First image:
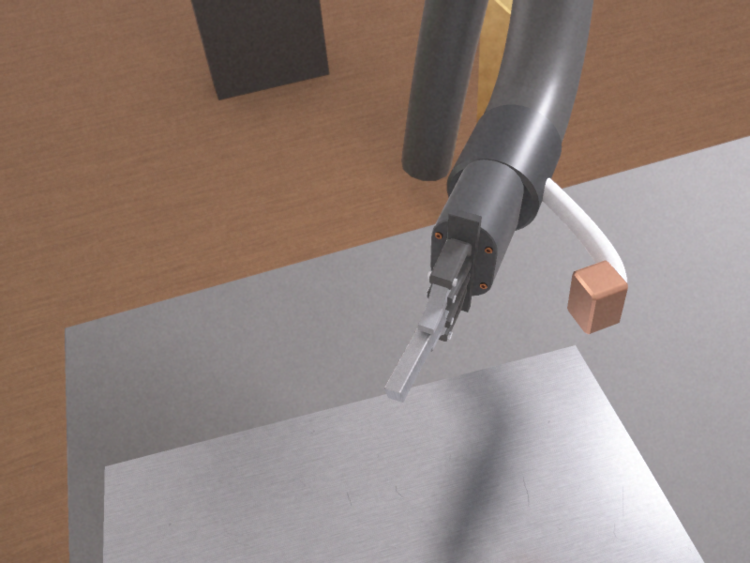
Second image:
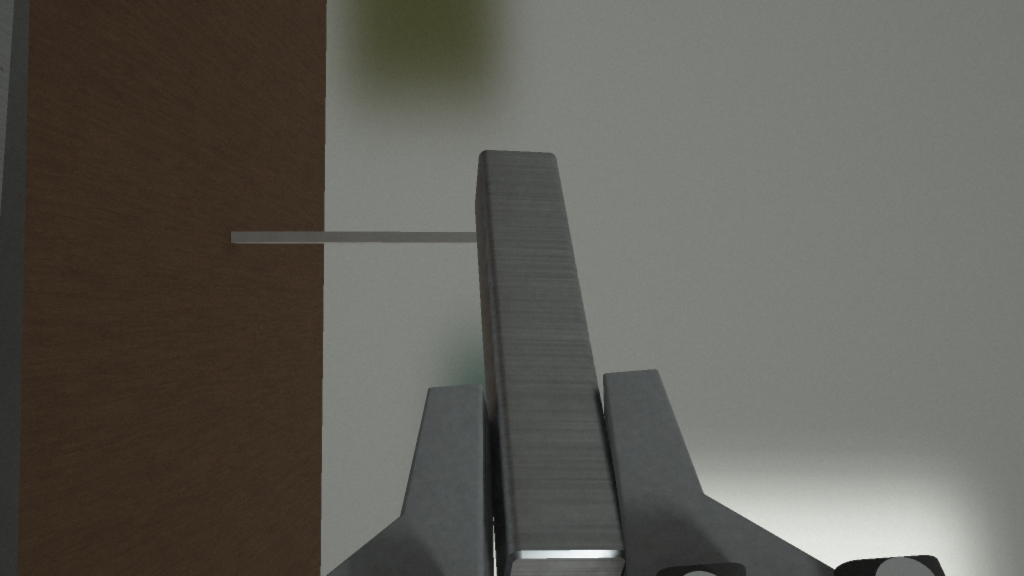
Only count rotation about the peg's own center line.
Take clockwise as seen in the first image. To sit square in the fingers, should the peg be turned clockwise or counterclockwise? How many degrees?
11 degrees clockwise
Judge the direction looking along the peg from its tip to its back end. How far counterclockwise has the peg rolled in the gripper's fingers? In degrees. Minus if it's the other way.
11
